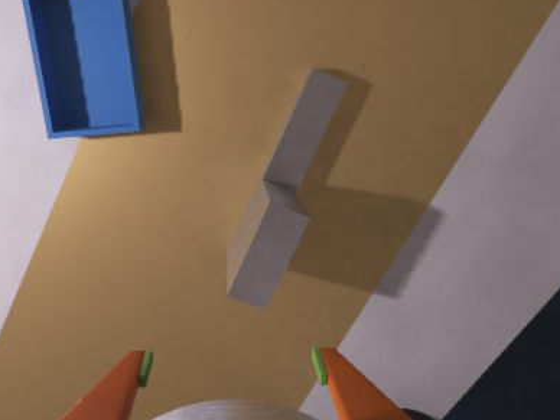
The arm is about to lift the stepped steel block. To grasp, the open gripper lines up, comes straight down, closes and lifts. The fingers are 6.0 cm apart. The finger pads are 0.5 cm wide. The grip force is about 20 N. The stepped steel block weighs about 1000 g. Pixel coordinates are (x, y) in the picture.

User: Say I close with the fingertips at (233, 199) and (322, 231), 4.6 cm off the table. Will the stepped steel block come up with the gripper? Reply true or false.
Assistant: true
